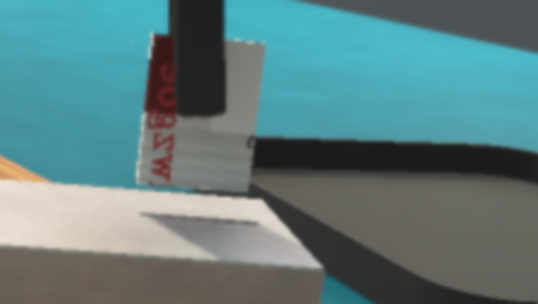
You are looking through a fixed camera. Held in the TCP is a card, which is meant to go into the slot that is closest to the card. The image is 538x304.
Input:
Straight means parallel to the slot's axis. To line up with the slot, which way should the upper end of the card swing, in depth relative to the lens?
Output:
Toward the lens
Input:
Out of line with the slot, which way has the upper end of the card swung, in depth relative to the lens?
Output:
Away from the lens
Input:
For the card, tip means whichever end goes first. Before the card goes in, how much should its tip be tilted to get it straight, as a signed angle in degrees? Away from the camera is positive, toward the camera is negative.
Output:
+3°
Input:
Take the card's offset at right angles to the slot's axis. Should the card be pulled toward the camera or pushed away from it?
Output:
pulled
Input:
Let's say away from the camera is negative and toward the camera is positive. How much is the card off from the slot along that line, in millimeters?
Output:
-5.0 mm
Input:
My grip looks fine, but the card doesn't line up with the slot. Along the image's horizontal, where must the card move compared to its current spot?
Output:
To the right of it.
